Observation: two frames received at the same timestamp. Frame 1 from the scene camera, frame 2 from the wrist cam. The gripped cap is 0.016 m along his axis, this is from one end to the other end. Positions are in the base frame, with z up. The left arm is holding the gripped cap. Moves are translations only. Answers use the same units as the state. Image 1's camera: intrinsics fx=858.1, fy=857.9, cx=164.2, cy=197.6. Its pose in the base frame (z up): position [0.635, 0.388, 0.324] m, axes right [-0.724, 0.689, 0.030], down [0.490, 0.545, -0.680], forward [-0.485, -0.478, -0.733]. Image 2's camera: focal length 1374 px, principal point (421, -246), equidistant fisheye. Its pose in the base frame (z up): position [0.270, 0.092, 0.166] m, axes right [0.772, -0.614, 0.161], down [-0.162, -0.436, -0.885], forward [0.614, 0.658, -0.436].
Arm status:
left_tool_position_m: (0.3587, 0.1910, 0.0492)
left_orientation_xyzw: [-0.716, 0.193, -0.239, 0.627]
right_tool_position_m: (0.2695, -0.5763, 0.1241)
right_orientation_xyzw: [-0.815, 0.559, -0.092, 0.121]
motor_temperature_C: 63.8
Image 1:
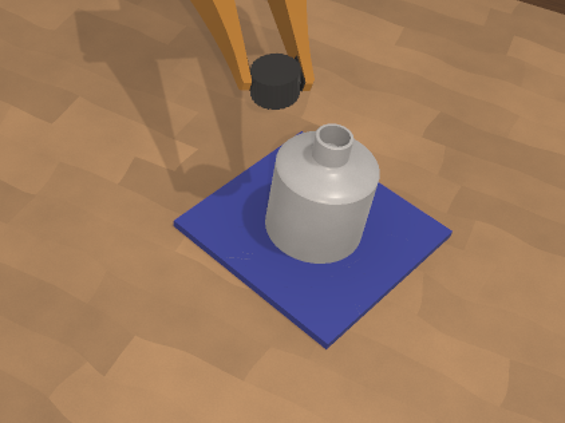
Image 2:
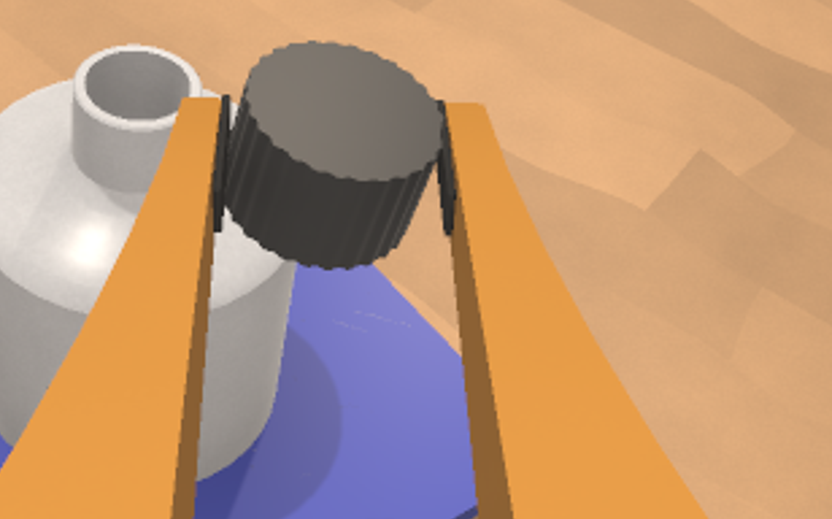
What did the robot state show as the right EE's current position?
(0.2695, -0.5763, 0.1241)

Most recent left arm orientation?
[-0.716, 0.193, -0.239, 0.627]

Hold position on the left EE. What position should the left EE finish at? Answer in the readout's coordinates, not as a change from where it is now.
(0.3587, 0.1910, 0.0492)
